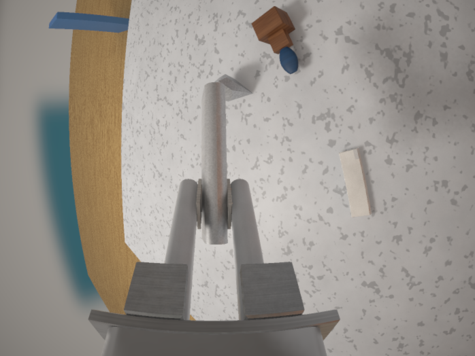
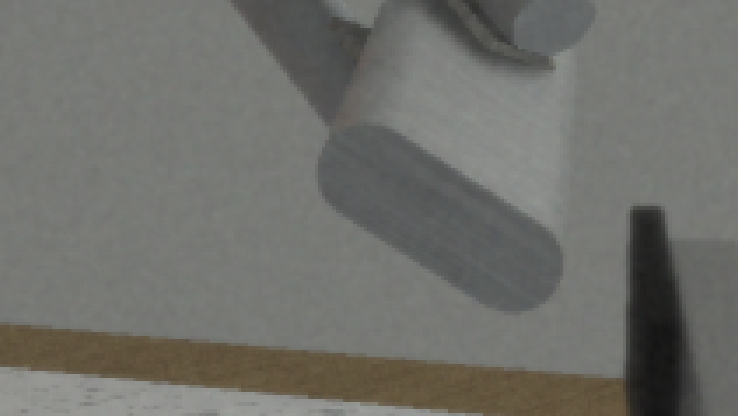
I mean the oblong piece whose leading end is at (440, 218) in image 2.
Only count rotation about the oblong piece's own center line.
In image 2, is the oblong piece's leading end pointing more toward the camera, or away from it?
toward
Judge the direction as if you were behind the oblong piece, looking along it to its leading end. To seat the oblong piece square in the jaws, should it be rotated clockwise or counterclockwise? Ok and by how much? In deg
counterclockwise, 7°
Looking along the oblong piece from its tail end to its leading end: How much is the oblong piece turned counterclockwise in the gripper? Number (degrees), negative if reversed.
-7
